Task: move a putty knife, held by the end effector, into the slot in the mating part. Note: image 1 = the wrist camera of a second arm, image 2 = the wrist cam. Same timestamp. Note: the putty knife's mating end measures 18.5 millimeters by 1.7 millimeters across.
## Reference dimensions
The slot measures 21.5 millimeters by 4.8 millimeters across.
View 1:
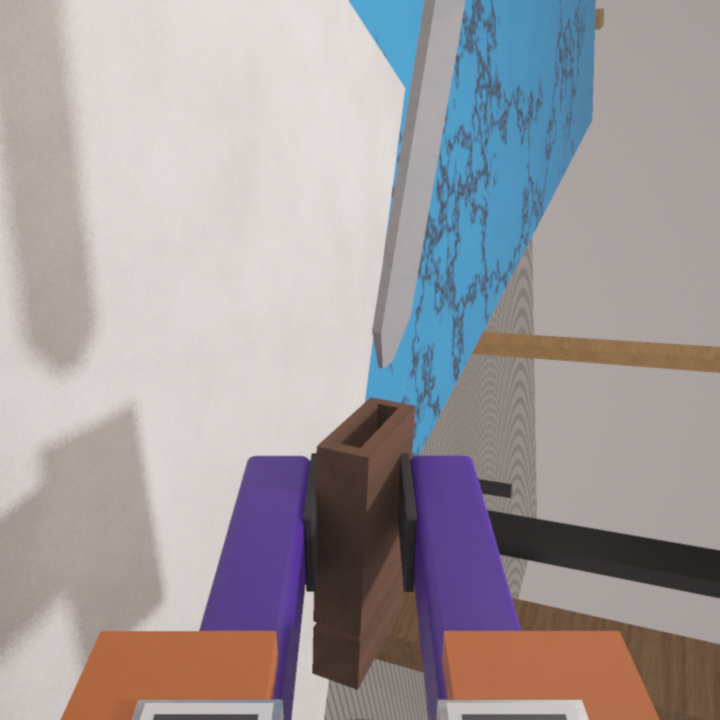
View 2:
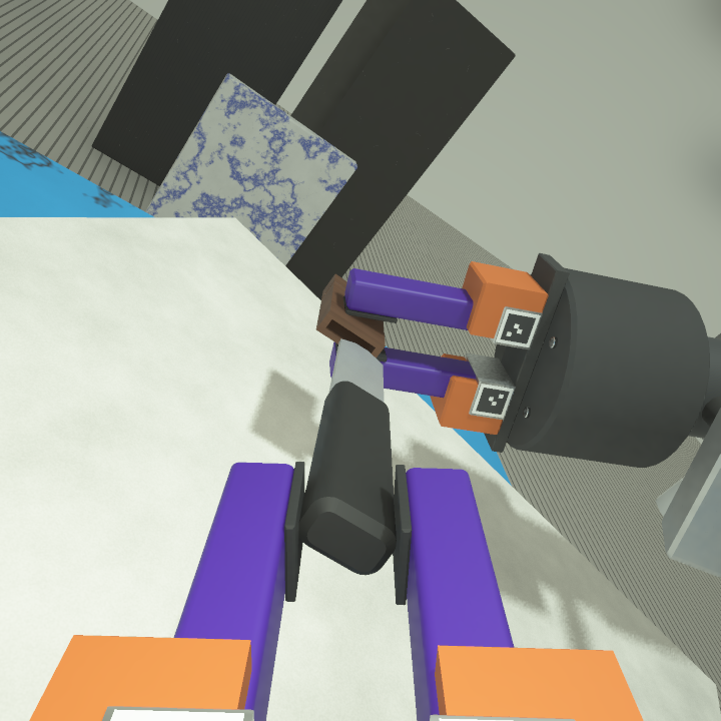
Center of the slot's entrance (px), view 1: [369, 424]
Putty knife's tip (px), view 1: [385, 364]
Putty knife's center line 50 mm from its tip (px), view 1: [433, 78]
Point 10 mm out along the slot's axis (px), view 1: [372, 377]
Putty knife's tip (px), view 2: [361, 348]
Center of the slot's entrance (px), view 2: [350, 338]
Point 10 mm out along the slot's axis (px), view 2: [350, 347]
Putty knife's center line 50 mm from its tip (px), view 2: [358, 390]
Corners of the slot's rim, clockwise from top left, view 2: [332, 319], [375, 347], [368, 356], [325, 328]
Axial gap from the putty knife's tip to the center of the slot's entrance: 1.40 cm
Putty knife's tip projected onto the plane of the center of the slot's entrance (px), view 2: [361, 335]
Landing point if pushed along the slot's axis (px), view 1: [381, 433]
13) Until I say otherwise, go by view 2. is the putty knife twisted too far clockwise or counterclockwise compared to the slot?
counterclockwise
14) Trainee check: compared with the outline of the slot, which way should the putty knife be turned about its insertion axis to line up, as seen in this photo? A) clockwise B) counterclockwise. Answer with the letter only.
A
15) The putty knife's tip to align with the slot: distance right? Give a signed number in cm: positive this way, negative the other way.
-0.43
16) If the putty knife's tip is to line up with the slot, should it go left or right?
Left
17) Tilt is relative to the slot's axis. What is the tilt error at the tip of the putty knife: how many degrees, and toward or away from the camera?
6.7° away from the camera
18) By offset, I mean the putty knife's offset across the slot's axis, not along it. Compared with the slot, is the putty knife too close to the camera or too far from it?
Too close
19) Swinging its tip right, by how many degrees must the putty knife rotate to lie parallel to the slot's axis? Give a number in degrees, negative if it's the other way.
-1.2
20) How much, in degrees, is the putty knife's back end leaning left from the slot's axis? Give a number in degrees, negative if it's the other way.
1.2
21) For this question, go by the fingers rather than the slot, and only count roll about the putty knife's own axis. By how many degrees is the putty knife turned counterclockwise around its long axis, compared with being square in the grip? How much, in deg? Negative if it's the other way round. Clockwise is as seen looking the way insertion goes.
-30.9
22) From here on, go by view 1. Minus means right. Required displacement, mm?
2.4 mm
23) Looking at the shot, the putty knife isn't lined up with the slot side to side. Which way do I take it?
Left
